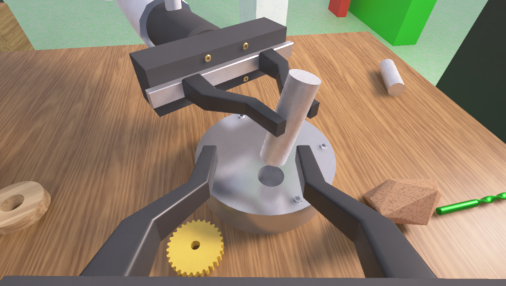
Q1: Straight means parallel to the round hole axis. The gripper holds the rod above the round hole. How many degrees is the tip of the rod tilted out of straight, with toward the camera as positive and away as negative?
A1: +10°
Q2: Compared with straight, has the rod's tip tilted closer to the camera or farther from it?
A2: Closer to the camera.
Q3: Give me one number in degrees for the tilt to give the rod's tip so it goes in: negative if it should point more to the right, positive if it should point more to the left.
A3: -12°
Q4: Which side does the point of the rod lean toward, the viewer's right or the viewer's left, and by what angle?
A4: The viewer's left, 12°
